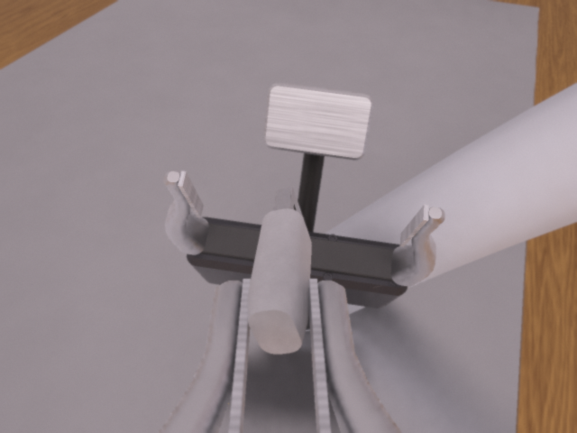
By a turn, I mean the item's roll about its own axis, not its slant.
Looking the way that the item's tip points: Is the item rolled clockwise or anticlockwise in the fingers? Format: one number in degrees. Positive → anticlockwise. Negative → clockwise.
+17
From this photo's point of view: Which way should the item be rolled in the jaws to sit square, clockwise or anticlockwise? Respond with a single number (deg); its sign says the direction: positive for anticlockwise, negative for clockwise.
-17
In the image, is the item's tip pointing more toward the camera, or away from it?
away
